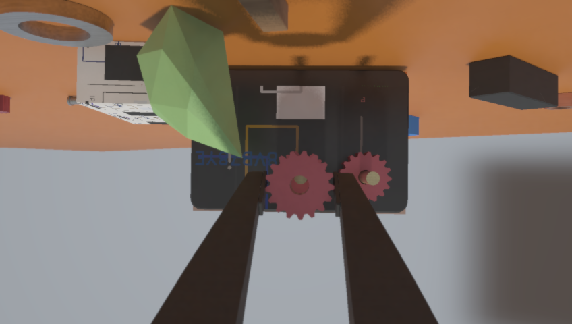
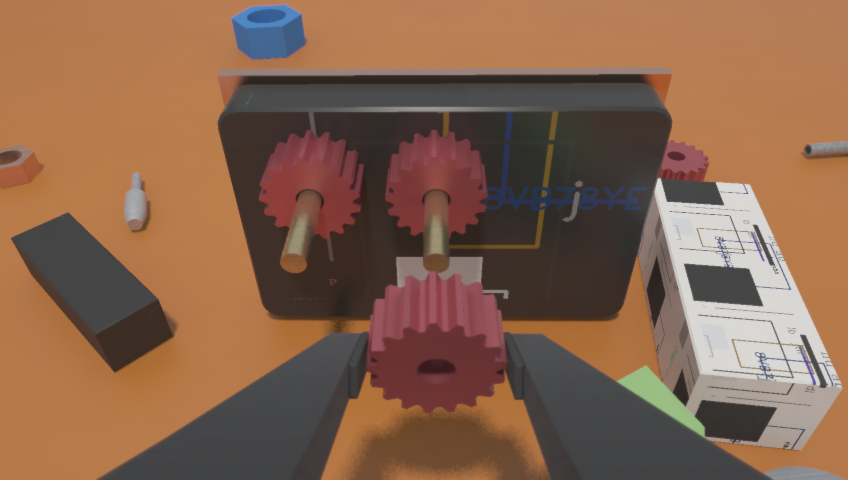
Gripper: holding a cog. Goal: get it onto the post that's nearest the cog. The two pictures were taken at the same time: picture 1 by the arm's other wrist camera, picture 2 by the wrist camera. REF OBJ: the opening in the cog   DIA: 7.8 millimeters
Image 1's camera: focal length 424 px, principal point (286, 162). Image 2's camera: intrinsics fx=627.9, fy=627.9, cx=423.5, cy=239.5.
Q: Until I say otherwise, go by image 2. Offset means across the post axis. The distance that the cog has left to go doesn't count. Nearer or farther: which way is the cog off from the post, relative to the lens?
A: Nearer
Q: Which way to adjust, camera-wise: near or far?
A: Far.
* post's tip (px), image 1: (300, 177)
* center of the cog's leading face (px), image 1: (300, 184)
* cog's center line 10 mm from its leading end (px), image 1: (299, 184)
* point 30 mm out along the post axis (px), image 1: (299, 178)
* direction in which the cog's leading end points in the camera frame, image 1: [0.06, 0.02, 1.00]
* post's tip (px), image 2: (436, 263)
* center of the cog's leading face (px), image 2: (435, 319)
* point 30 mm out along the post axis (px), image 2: (436, 361)
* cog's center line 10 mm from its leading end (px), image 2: (436, 355)
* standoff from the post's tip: 20.5 mm
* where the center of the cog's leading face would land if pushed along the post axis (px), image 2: (436, 255)
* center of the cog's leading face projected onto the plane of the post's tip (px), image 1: (300, 182)
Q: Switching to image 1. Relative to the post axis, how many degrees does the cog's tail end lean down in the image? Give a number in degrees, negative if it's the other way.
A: 0
